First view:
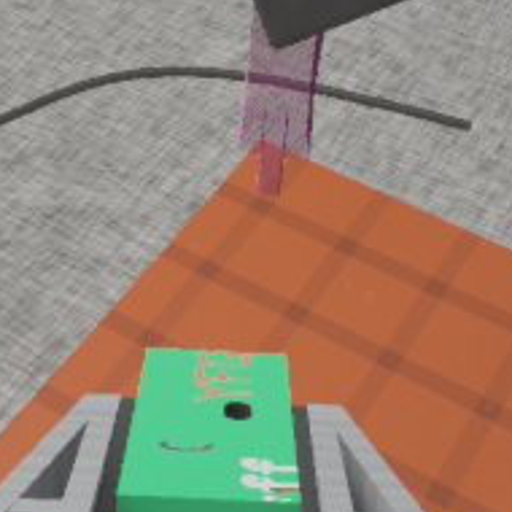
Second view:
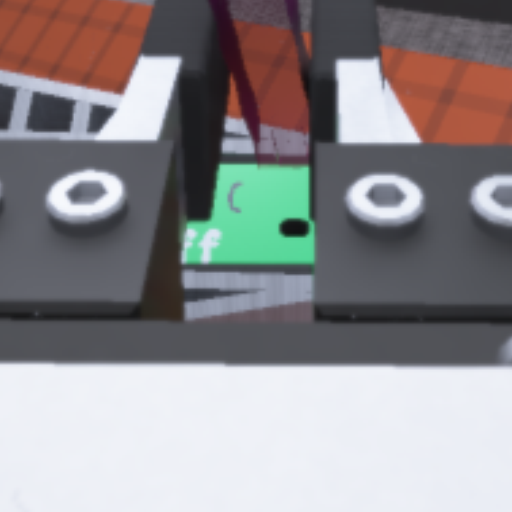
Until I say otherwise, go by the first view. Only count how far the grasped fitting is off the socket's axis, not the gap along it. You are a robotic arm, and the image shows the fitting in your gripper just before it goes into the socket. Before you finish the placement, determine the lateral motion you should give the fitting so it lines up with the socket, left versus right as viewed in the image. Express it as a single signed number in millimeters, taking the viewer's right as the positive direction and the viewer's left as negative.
-1.7 mm

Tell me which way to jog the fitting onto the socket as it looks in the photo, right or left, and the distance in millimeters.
Left, 1.7 millimeters

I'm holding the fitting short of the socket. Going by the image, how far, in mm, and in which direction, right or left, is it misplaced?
1.7 mm, right

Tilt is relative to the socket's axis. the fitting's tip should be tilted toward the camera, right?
yes

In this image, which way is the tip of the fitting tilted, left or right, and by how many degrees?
Left, 3 degrees
